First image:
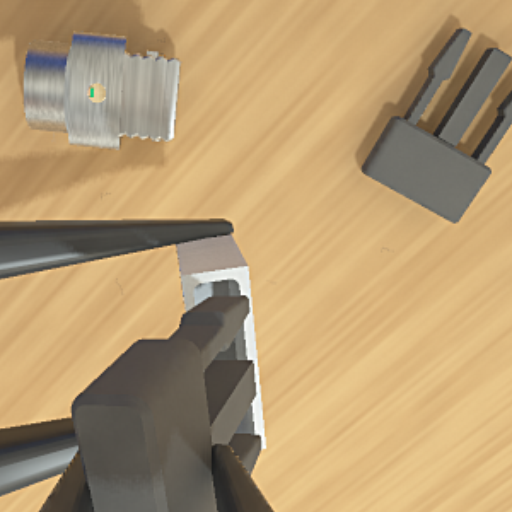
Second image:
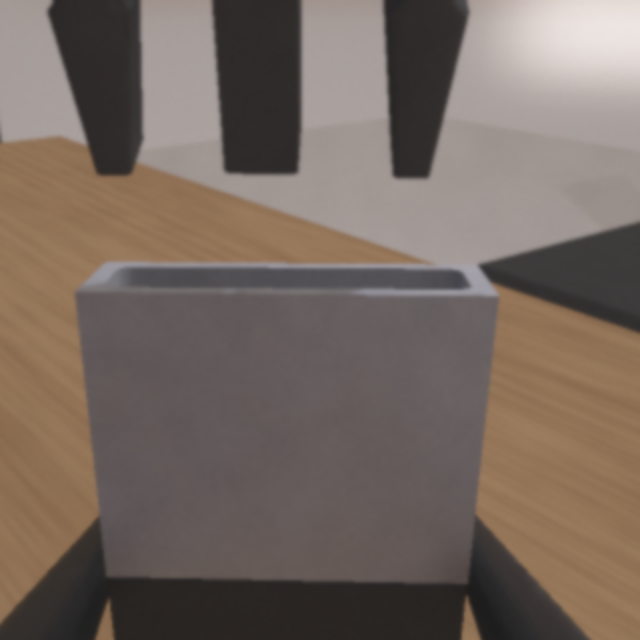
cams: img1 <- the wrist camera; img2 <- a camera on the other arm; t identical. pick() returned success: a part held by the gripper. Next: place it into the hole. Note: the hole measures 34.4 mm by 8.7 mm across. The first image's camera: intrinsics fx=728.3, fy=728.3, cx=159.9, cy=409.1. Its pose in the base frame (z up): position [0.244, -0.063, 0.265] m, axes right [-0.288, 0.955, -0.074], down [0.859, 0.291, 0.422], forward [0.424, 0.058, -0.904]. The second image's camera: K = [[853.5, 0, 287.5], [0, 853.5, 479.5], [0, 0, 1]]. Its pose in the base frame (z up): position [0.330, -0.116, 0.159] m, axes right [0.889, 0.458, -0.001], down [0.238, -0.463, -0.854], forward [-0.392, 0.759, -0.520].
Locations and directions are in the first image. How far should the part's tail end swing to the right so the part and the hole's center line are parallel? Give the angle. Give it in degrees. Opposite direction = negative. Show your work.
Leading end at [235, 376]
30 mm back along its center line: [180, 457]
If it were straight, that would be at [257, 453]
The difference has a component of 75.4 px to the left
At about 6.94 px/mm, that's 75.4 / 6.94 = 10.9 mm
Its tail end leans asin(10.9 / 30) = 21° that way, so its leading end points to the right
So: 21

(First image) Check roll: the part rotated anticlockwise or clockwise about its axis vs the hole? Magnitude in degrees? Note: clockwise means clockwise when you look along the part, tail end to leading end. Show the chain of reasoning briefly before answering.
Across its leading end, its midline runs from [215, 375] to [255, 376]
Matched to the hole, that would run from [215, 376] to [255, 376]
So it's rolled about 1° clockwise
So: Clockwise, 1 degree

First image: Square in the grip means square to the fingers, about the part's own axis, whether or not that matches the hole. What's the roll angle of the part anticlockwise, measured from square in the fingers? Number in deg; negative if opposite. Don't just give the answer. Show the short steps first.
Across its leading end, its midline runs from [215, 375] to [255, 376]
Square in the fingers, that would run from [215, 373] to [255, 379]
So it's rolled about 8° anticlockwise
So: 8

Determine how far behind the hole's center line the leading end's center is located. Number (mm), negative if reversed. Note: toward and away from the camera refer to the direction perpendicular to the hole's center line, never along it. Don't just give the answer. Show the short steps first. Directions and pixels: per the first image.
The first image: leading end at [235, 376], hole at [225, 366]
The second image: leading end at [263, 156], hole at [287, 277]
Let g be the gap along the axis, d the offset away from the first image's camera, and s the offset to the right in the first image
s ≈ 1.3 mm
In the first image it looks 2.1 mm out along the axis: 0.37 g + 0.93 d - 0.01 s = 2.1
In the second image it looks 10.8 mm out along the axis: 0.97 g + 0.02 d + 0.23 s = 10.8
Solving: g = 10.9 mm, d = -2.1 mm
So: -2.1

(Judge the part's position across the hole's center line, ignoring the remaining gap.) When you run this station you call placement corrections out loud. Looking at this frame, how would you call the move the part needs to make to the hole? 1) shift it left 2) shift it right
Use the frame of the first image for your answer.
1

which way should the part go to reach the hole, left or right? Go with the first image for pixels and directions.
left
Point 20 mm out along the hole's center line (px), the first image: [236, 408]
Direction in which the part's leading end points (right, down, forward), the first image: [0.35, -0.43, 0.83]
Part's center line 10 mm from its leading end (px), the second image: [260, 42]
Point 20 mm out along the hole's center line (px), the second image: [287, 44]
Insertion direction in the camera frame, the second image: [0.00, 0.90, 0.45]
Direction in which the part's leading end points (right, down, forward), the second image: [0.01, 0.67, 0.74]
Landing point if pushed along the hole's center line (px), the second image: [265, 275]
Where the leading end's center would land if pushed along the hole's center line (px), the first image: [229, 355]

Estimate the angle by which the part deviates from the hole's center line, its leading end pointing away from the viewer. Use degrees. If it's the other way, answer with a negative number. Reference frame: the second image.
21

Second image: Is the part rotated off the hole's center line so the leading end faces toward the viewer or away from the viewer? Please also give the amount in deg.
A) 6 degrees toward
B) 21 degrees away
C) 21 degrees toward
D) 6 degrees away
B

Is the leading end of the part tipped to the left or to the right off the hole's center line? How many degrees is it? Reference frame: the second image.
Right, 1 degree

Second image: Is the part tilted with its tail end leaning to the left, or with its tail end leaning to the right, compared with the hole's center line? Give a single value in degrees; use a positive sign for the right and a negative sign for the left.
-1
